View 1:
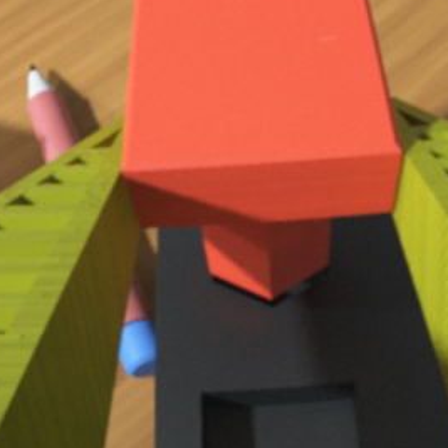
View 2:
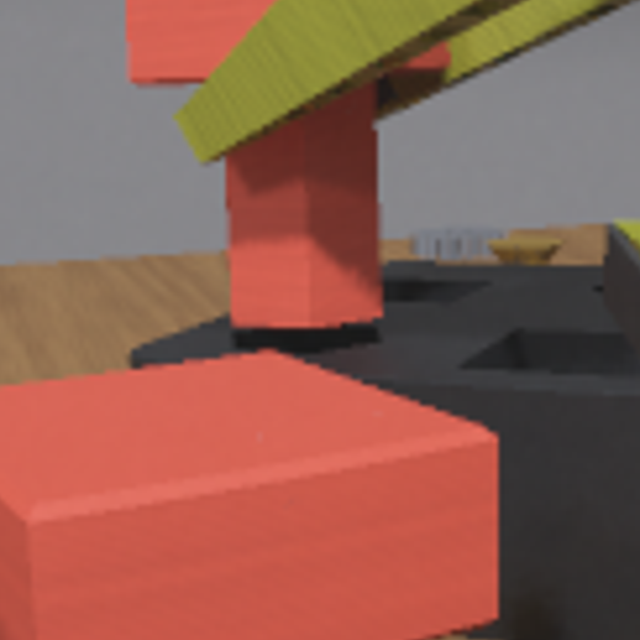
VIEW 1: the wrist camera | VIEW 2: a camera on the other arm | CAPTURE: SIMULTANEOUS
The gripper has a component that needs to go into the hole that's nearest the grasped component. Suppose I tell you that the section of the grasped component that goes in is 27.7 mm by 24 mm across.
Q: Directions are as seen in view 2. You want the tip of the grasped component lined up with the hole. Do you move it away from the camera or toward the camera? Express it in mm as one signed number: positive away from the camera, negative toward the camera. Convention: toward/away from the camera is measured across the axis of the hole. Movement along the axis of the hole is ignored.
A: 0.1

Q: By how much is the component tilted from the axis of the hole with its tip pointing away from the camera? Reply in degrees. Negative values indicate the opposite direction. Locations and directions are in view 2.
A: 0
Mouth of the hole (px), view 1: (268, 249)
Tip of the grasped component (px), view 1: (267, 240)
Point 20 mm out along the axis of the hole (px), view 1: (265, 199)
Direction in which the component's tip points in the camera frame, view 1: [0.06, 0.69, 0.72]
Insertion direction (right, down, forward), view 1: [0.06, 0.69, 0.73]
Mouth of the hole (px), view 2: (306, 336)
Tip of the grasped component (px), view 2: (304, 313)
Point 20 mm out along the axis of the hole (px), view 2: (301, 217)
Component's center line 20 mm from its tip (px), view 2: (300, 192)
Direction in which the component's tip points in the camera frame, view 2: [0.04, 1.00, 0.07]
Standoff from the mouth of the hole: 4.0 mm
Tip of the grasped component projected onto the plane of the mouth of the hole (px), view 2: (305, 336)
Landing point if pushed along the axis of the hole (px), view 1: (268, 249)
